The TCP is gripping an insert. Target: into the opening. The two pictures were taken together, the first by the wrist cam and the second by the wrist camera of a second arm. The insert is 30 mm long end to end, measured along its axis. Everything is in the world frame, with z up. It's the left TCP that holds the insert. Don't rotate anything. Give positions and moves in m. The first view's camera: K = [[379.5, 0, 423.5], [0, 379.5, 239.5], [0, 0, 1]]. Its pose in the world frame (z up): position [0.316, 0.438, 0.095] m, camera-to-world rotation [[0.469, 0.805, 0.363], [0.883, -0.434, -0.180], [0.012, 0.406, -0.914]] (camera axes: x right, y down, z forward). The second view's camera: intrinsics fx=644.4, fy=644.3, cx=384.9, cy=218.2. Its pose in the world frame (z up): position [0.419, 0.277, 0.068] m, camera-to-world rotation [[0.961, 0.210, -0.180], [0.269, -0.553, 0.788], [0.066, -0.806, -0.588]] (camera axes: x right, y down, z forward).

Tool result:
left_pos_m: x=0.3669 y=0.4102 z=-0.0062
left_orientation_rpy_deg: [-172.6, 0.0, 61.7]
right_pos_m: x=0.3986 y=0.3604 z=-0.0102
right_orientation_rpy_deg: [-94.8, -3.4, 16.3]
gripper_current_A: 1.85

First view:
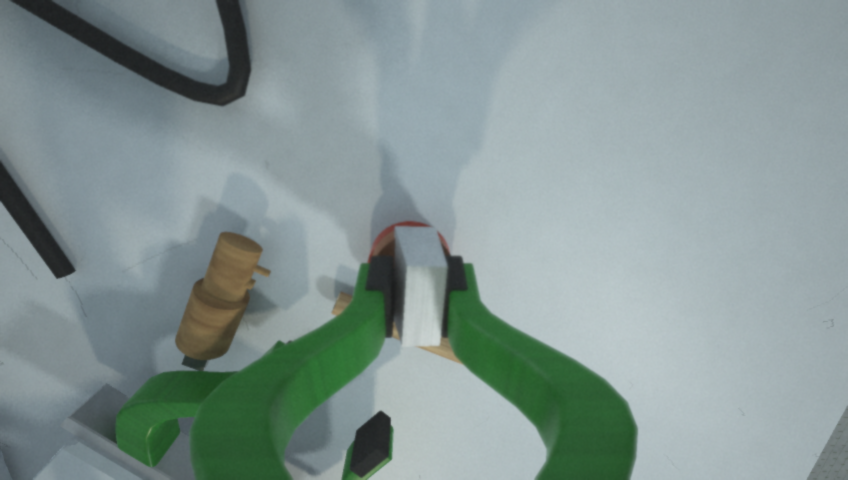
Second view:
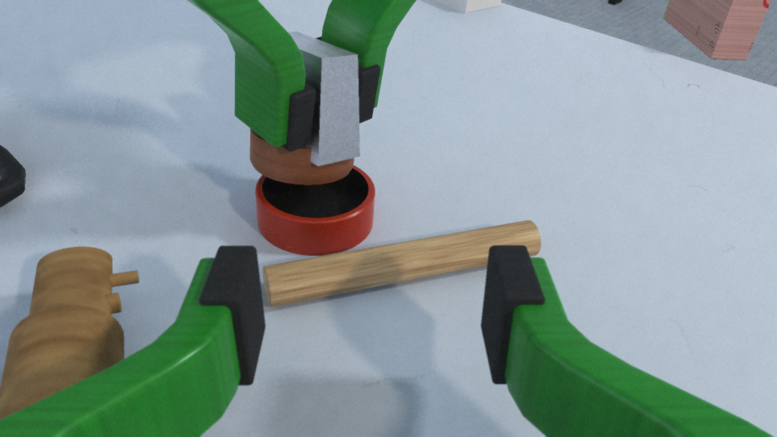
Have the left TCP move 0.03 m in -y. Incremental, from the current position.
x=0.0000 y=-0.0300 z=0.0000
